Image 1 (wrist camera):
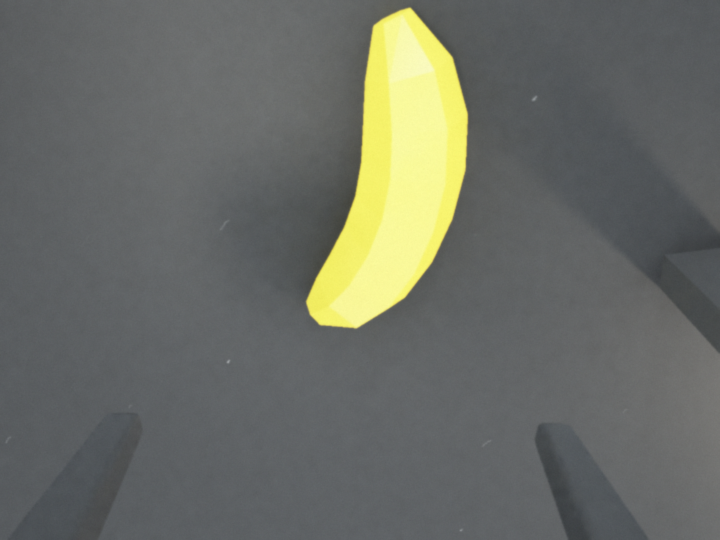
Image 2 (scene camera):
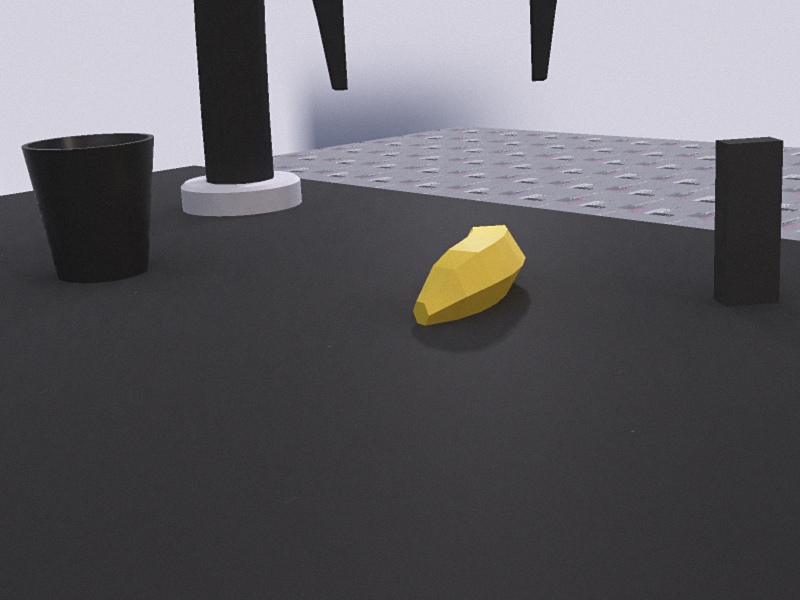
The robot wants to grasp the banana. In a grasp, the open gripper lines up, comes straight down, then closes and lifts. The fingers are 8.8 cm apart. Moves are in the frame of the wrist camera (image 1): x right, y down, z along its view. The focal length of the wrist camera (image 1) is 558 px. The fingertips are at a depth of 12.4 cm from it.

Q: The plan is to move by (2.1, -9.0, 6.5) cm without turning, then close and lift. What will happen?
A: It's held firmly, and lifts cleanly.

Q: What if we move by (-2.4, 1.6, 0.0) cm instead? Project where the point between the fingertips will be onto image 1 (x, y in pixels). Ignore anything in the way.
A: (233, 499)

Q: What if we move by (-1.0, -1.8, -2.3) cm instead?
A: (283, 366)

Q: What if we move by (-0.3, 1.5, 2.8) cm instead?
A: (333, 455)
